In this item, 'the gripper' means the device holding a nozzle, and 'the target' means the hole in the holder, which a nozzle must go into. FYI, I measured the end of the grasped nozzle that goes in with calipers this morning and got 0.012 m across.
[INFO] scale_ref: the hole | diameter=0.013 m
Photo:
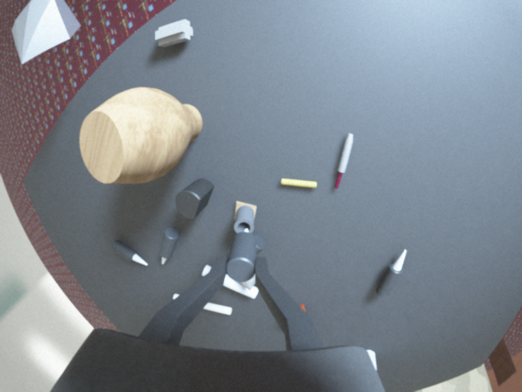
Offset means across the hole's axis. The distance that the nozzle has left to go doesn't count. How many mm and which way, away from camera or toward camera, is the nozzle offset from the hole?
4 mm toward the camera.
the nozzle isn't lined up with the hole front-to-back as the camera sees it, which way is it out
forward, toward the camera
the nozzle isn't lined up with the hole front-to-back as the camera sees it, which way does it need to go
back, away from the camera
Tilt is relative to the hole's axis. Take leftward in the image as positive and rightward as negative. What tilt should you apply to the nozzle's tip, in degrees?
2°
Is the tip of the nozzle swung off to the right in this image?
Yes.
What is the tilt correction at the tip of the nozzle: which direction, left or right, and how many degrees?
Left, 2°
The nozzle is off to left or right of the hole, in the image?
Right
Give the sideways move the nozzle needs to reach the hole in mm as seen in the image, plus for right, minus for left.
-3 mm
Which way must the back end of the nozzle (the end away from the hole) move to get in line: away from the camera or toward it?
Away from the camera
